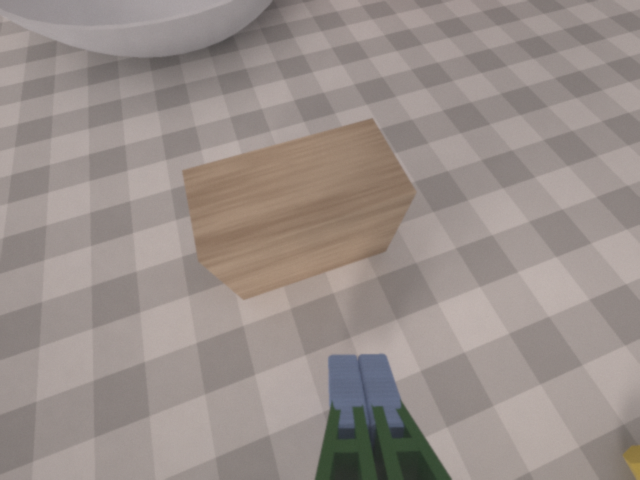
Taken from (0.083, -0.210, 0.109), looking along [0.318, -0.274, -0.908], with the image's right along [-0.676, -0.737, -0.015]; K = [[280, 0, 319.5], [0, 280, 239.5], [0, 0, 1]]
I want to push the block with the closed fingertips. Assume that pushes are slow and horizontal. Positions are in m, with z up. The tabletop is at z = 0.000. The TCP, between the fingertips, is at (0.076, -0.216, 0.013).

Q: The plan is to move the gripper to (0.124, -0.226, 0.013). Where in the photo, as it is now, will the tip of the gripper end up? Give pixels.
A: (283, 248)

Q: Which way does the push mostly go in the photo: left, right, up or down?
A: up

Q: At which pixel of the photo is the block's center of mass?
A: (301, 218)

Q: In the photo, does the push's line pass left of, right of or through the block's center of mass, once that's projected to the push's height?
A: Left of it

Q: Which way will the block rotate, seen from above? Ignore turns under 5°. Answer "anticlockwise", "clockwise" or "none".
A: clockwise

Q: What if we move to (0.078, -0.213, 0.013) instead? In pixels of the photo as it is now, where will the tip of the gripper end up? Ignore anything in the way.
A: (345, 375)

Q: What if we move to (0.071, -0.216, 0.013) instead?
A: (365, 386)
